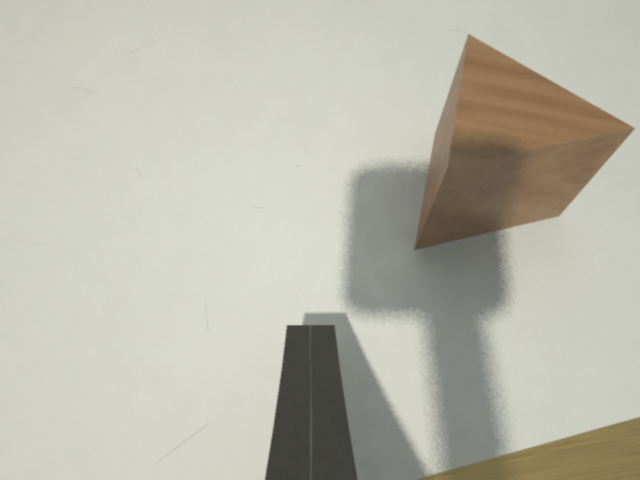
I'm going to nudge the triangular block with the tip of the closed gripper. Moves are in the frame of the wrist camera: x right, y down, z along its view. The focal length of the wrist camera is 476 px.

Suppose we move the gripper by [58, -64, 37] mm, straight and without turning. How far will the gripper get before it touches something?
About 43 mm
